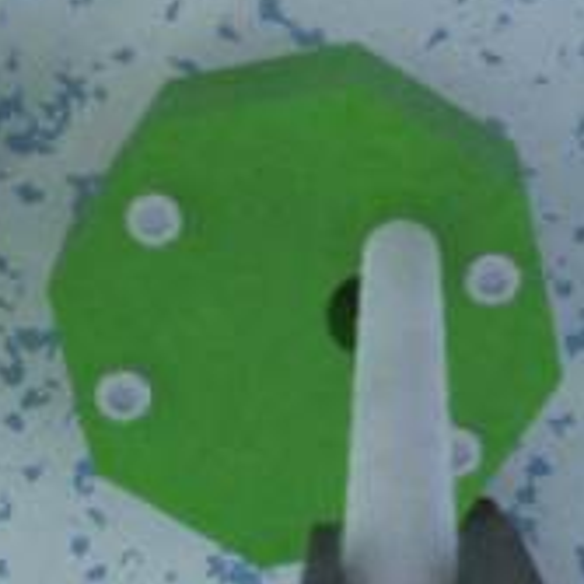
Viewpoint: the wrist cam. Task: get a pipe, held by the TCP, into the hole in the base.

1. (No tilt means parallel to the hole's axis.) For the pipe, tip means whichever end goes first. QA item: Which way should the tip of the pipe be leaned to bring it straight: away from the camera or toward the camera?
The tip should be leaned 5° toward the camera.

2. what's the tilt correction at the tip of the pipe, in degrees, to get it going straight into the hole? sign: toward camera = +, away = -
+5°

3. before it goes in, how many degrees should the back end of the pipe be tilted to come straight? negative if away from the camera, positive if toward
-5°

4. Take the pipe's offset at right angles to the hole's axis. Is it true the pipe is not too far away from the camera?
Yes

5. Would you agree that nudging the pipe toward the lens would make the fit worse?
Yes

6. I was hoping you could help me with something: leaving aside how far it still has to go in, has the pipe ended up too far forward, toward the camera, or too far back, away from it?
forward

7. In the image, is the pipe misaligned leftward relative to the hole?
No

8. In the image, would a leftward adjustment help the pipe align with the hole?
Yes

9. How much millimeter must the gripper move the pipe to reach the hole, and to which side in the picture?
3.6 mm to the left
